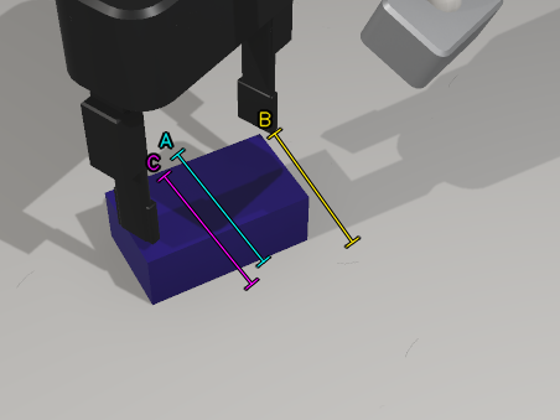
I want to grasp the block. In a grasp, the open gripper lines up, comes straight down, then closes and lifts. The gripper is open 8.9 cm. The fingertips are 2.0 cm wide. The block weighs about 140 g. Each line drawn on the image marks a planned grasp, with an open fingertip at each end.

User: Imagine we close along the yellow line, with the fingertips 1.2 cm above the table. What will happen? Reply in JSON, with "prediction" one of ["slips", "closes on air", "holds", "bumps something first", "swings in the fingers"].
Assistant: {"prediction": "closes on air"}
